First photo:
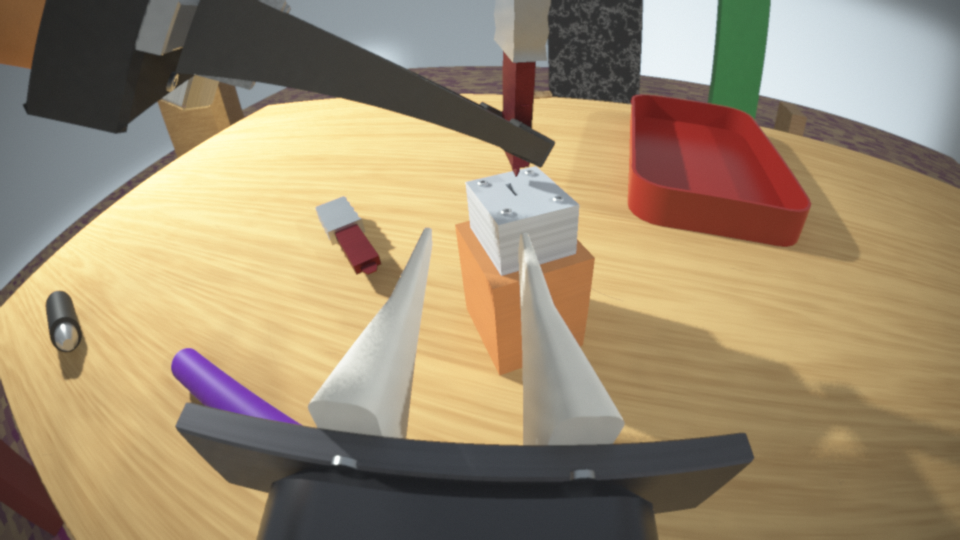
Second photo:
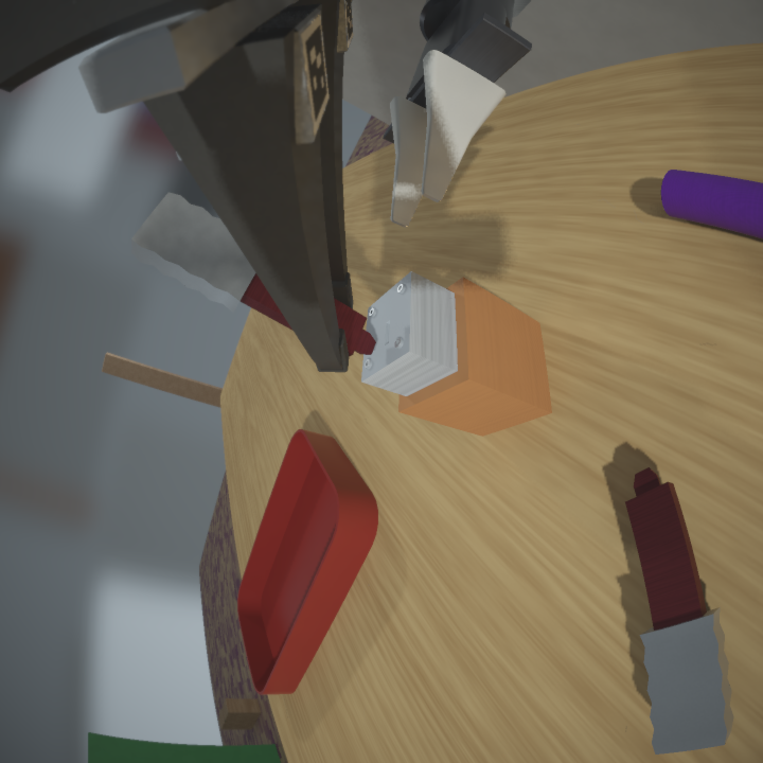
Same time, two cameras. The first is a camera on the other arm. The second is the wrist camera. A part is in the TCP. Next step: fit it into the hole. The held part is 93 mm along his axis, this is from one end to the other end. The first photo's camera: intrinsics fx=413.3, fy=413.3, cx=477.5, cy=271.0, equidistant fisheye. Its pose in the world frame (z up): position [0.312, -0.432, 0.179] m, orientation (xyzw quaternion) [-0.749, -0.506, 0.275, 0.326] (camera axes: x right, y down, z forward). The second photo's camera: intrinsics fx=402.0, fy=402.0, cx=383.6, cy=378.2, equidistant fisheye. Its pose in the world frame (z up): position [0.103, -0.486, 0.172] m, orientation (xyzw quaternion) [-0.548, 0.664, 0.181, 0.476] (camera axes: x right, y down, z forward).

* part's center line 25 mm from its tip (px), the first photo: (516, 116)
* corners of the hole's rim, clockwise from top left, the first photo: (504, 184), (510, 182), (521, 194), (515, 195)
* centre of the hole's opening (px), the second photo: (387, 332)
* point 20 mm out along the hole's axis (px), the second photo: (340, 314)
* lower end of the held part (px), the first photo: (514, 172)

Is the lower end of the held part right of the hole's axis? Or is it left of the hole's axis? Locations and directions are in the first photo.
right

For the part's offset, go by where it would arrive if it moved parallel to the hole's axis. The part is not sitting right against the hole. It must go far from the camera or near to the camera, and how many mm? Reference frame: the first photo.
Near to the camera, by 7.4 mm.

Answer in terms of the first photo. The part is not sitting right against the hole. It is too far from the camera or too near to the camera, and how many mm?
Too far from the camera, by 7.4 mm.
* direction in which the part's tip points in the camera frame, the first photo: [0.02, 0.65, 0.76]
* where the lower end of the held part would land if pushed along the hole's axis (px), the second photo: (381, 351)

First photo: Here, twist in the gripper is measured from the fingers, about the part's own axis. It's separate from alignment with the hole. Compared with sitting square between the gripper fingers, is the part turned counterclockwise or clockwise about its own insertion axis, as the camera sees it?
Clockwise

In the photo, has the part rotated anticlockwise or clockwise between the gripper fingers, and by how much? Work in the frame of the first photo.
It has rotated 12° clockwise between the fingers.

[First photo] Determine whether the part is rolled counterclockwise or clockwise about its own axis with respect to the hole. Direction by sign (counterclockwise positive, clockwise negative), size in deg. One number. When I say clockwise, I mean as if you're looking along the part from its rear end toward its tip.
-8
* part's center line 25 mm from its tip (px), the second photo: (315, 315)
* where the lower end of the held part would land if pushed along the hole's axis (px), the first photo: (514, 180)

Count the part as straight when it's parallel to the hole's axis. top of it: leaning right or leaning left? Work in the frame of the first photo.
right

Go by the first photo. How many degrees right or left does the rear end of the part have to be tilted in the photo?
4° left.
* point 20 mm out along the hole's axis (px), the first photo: (510, 140)
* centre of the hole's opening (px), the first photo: (512, 189)

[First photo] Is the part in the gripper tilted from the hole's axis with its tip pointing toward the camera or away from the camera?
away

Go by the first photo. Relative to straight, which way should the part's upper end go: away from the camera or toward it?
Its upper end should go away from the camera.
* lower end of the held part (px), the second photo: (373, 348)
